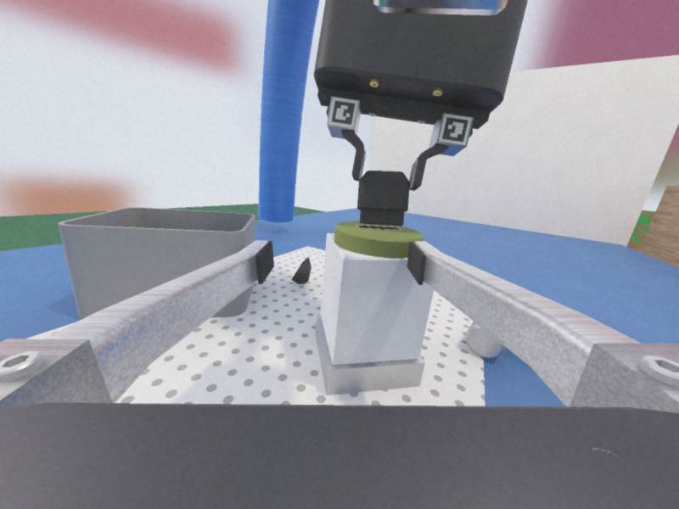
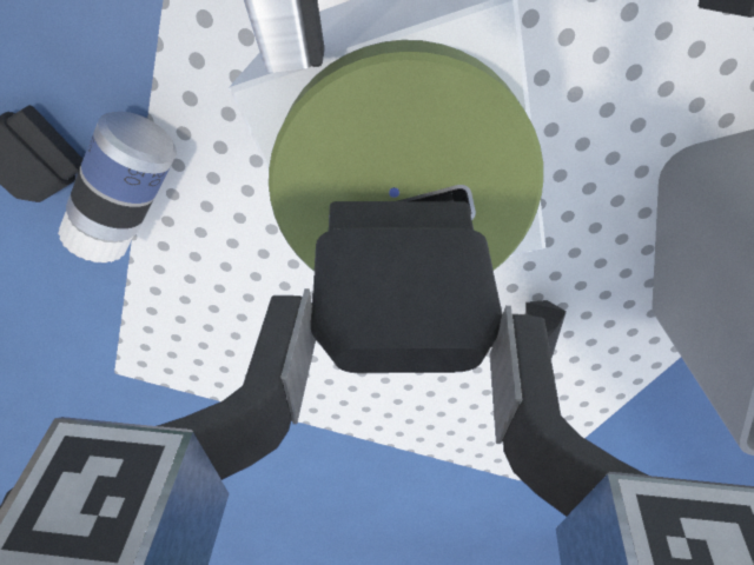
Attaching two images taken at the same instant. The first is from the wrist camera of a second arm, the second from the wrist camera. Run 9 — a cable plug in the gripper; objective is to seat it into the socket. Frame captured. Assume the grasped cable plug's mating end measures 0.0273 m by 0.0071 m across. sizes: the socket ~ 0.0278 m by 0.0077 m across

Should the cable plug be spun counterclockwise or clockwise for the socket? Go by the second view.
Counterclockwise

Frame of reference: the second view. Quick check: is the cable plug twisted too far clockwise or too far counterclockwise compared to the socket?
clockwise

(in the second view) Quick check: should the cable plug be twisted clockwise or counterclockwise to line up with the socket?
counterclockwise

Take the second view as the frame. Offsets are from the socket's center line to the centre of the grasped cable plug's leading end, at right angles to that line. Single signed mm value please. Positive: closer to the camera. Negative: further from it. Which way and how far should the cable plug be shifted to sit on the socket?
-3.1

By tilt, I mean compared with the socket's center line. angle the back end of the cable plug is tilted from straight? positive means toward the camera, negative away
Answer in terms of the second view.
-16°

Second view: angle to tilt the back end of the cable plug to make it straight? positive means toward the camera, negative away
+16°

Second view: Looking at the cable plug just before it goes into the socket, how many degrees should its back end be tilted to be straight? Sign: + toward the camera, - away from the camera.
+16°

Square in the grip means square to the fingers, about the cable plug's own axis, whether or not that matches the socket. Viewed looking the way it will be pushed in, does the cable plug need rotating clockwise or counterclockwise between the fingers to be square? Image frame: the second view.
counterclockwise

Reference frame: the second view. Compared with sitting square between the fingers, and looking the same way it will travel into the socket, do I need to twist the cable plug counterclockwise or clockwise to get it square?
counterclockwise

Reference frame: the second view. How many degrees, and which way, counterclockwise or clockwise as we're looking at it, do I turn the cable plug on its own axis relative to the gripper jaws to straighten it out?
2 degrees counterclockwise

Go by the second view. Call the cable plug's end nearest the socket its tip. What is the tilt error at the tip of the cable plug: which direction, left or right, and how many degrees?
Left, 2°

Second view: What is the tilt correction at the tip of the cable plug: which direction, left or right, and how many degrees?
Right, 2°

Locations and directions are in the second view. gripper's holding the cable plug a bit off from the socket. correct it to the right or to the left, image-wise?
to the right
